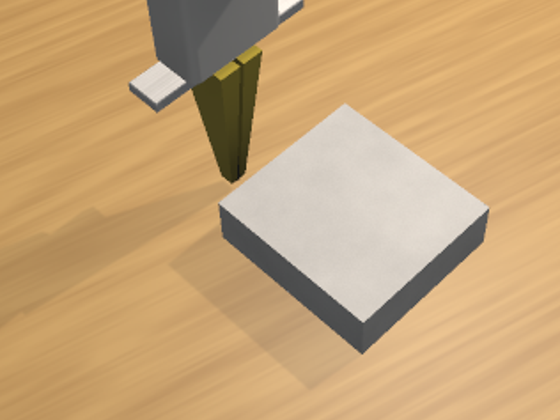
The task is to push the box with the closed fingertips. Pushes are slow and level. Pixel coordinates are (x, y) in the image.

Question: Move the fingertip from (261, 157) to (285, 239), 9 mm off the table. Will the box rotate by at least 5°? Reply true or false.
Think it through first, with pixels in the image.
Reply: In the image, it goes mostly down.
The center of mass is at (353, 222). Projected to the push's height, it's at (352, 229).
The push's line passes left of the center of mass.
Pushing down, left of the center of mass, turns it counterclockwise.
Answer: true
